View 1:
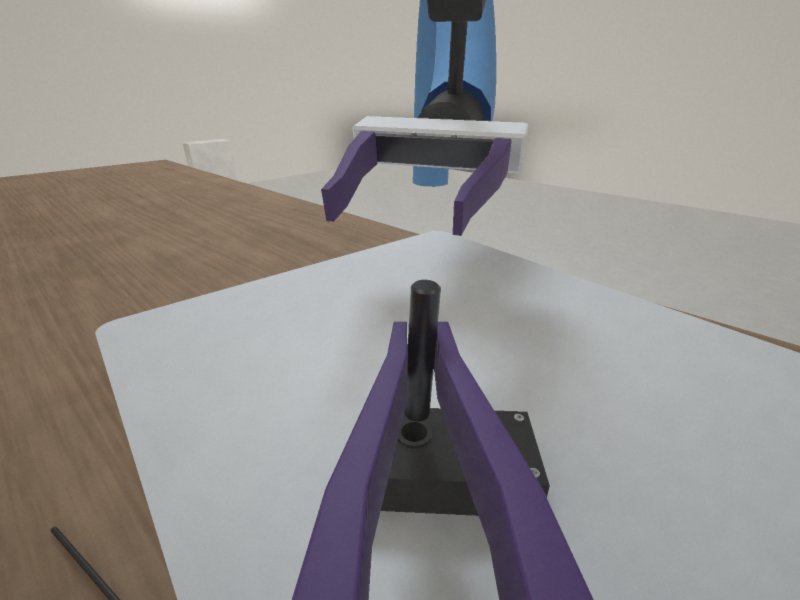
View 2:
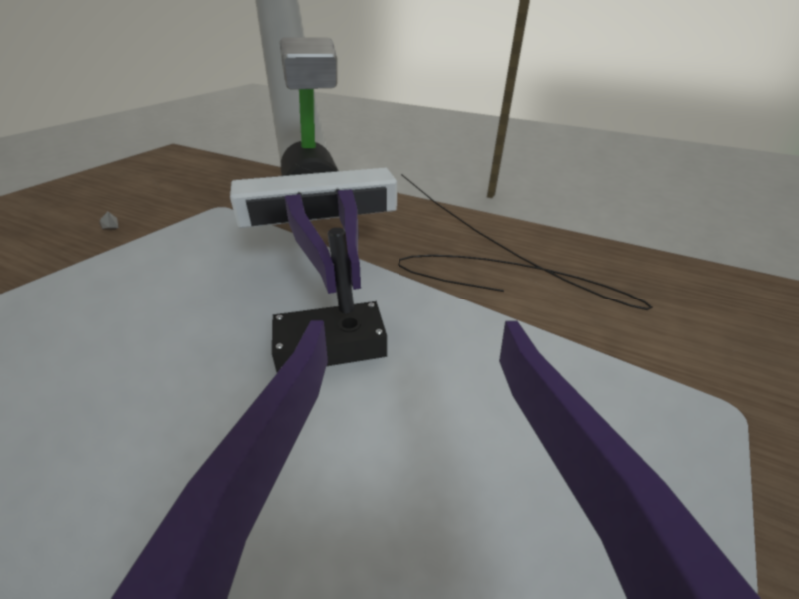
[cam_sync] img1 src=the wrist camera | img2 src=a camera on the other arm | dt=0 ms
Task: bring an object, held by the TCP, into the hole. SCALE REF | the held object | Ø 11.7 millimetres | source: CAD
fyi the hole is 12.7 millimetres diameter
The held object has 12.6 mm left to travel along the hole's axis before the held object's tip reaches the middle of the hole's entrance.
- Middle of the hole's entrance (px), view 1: (414, 431)
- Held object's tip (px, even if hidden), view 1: (416, 414)
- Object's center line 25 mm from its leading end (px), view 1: (419, 371)
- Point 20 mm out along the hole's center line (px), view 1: (414, 399)
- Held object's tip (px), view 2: (346, 309)
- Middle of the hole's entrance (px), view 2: (349, 323)
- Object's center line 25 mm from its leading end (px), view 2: (342, 282)
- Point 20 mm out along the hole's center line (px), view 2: (347, 303)
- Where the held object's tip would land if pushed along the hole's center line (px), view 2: (347, 322)
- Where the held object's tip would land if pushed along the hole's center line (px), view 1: (416, 433)

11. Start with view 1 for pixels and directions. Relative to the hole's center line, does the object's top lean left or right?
Right

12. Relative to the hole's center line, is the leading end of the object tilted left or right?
Left

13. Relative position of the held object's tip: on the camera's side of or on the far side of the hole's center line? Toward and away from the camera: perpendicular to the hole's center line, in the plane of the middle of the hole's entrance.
Camera's side

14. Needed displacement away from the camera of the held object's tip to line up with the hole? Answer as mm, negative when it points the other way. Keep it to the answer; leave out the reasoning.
1.4

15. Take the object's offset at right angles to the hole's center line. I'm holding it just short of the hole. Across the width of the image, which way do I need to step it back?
To the left.
